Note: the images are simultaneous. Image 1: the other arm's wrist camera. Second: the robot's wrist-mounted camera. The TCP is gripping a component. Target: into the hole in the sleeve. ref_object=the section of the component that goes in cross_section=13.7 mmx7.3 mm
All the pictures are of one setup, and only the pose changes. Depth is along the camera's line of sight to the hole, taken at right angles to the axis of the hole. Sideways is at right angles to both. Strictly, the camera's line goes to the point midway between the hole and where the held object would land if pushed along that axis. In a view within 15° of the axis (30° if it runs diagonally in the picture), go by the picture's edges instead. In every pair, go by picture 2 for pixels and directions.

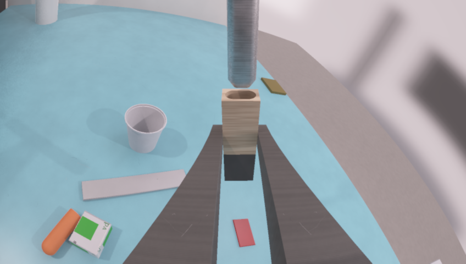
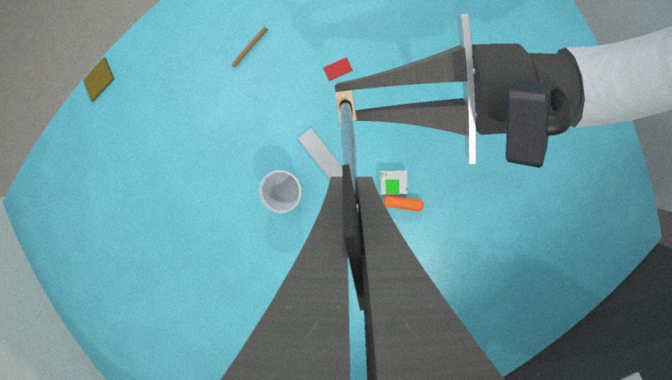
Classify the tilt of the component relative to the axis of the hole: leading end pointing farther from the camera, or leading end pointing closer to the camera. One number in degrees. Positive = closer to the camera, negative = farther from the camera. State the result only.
0.2

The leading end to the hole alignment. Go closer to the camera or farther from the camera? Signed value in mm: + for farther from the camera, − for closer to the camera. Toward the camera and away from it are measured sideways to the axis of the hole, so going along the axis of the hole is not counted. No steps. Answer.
0.5

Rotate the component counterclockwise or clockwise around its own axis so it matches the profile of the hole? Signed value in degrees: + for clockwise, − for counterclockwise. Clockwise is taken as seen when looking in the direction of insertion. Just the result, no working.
0.0

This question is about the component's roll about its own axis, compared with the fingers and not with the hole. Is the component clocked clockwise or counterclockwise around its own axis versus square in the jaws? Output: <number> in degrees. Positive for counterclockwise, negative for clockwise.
10.1
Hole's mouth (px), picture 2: x=346, y=109

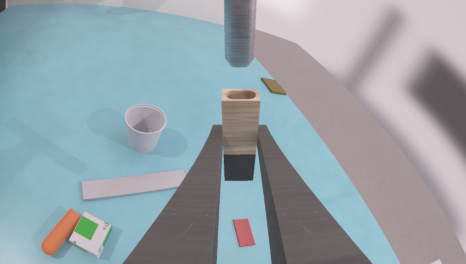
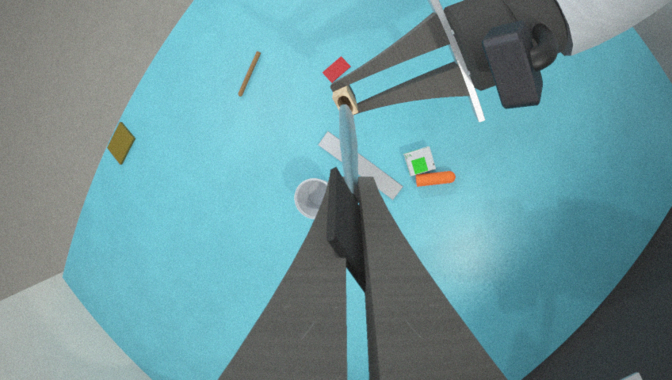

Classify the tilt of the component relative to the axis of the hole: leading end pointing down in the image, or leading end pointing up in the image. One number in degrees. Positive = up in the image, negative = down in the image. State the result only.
-0.2

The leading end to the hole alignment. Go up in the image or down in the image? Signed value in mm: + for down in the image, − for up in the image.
-0.7

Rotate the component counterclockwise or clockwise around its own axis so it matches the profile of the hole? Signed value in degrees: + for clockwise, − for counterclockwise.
0.0

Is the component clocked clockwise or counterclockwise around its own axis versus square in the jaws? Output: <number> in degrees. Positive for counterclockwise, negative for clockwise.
27.5
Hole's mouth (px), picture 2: x=345, y=105

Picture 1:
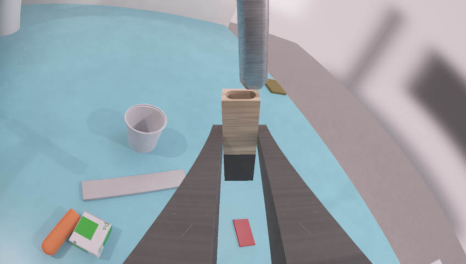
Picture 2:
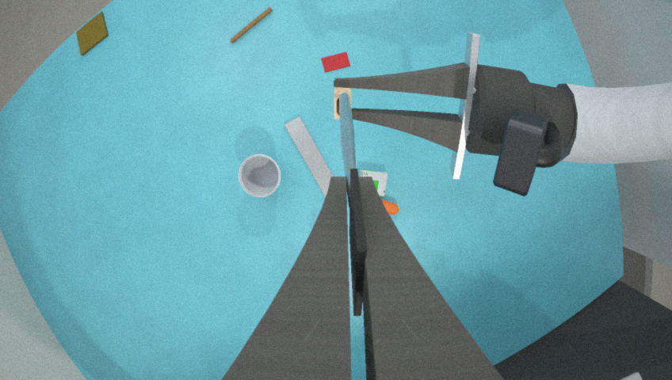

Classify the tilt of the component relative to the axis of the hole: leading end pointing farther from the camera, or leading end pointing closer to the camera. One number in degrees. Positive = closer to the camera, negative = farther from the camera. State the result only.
2.7

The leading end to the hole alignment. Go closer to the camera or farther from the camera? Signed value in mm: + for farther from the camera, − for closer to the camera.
6.3

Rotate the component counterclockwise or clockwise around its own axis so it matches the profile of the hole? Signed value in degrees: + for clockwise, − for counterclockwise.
0.0

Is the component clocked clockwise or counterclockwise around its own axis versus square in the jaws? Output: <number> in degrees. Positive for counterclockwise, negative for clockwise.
0.0
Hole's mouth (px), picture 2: x=342, y=106

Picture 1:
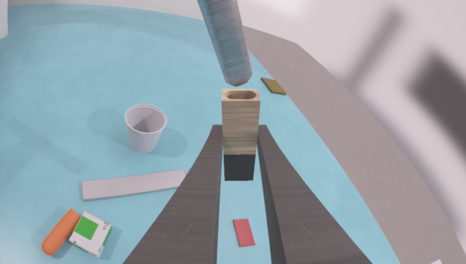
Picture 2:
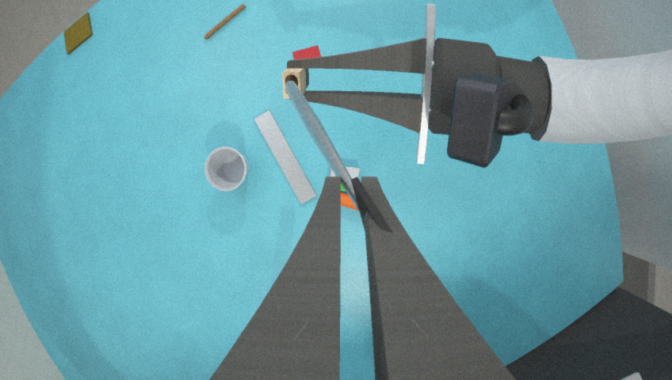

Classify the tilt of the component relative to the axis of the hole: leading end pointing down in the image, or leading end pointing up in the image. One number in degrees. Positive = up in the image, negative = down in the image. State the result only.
11.6

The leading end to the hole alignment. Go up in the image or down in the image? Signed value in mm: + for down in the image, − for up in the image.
-0.3

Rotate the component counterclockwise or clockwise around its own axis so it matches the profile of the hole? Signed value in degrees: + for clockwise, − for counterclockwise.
15.2

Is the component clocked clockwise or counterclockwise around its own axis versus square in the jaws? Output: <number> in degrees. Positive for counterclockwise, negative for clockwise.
13.0
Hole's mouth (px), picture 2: x=291, y=85

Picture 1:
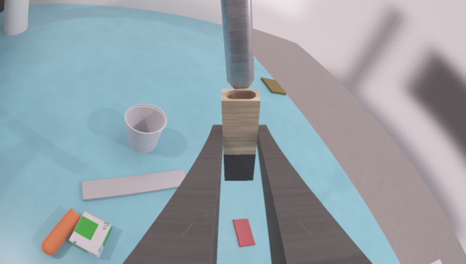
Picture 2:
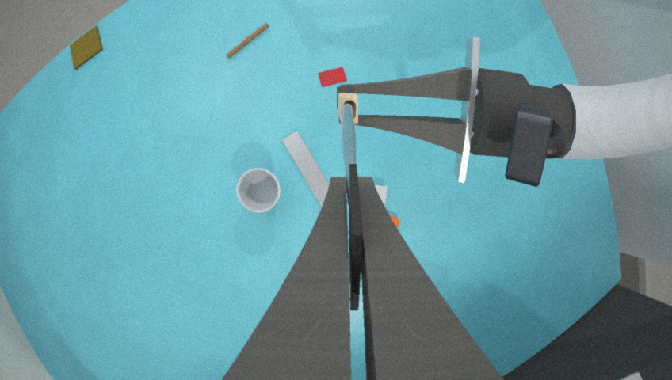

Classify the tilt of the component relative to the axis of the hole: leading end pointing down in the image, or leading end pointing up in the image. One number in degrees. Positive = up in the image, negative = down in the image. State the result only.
3.6

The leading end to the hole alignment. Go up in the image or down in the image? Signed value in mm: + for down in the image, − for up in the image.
0.1

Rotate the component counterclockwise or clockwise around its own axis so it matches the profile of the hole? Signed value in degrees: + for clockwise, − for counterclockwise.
0.0

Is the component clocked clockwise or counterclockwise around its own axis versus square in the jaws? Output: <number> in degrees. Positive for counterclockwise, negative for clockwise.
0.0
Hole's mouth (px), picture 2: x=349, y=110

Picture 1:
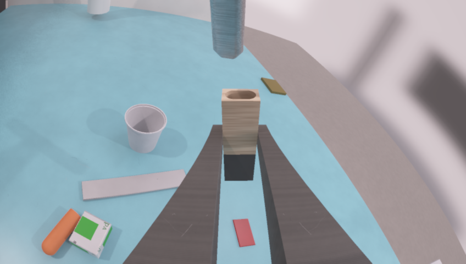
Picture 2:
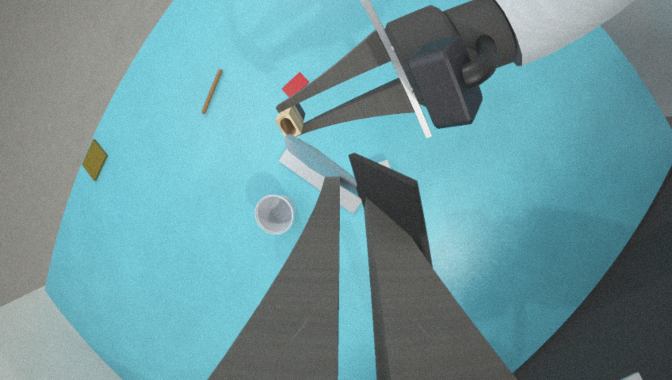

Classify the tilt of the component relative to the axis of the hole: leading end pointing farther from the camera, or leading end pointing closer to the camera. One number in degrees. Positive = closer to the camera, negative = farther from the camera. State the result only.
-16.8

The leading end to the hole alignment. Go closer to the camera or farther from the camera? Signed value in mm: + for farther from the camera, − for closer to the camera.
-3.8

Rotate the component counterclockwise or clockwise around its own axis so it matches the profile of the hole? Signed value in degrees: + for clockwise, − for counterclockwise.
-12.3

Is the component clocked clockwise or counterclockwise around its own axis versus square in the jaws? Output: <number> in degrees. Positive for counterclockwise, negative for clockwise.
17.4
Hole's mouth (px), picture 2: x=288, y=127
